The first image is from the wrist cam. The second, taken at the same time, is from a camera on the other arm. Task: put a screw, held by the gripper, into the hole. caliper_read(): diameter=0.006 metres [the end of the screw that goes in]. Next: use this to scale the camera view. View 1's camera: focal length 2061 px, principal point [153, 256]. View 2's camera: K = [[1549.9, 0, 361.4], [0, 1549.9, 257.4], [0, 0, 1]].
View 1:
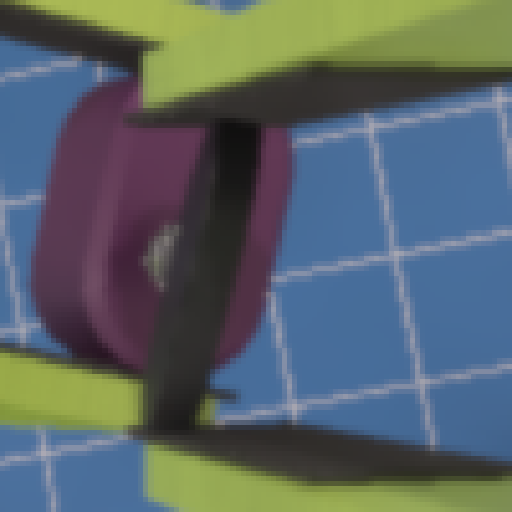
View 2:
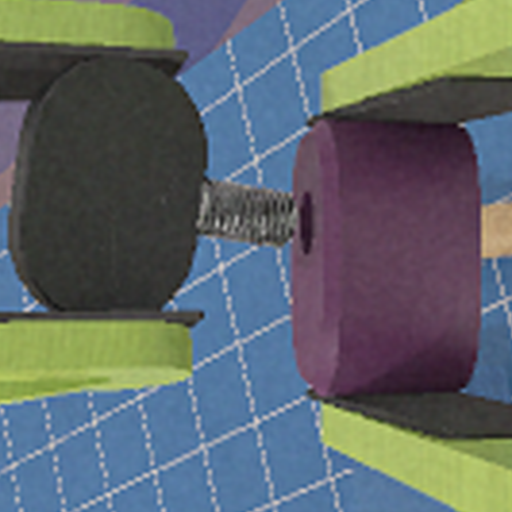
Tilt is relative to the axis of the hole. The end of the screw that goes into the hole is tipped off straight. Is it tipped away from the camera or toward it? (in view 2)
away
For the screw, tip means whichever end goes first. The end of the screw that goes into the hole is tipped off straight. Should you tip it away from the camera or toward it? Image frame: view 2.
toward
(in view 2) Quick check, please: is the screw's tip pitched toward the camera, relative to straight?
No
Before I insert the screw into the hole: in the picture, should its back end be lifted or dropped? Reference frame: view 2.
Dropped
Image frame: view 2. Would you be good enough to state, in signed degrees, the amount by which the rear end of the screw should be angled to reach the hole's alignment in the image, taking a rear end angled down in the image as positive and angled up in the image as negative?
+7.9°
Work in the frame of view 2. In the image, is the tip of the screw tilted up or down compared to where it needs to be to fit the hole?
down
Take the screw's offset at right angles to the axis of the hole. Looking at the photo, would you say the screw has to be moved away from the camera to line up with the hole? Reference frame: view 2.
Yes
